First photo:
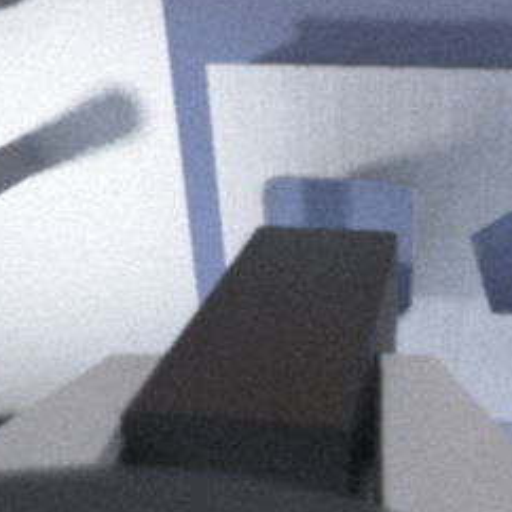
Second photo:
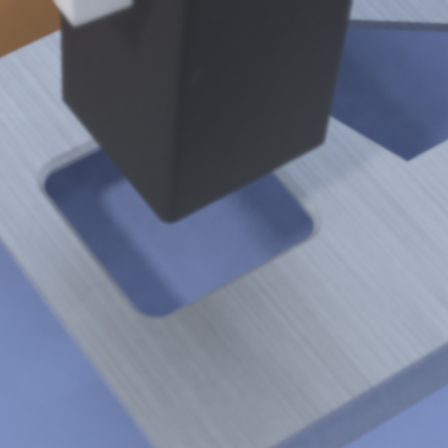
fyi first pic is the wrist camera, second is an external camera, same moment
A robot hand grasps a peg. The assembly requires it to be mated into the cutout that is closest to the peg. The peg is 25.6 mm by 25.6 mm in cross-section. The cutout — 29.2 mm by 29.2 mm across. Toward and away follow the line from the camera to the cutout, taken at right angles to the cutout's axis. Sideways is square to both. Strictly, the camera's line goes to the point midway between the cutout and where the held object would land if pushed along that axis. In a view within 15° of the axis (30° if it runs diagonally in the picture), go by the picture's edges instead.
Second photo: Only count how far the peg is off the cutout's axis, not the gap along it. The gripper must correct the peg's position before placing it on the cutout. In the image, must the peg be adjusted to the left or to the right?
To the left

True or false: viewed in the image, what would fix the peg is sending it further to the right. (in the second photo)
False

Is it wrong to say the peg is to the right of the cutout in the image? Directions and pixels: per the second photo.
No
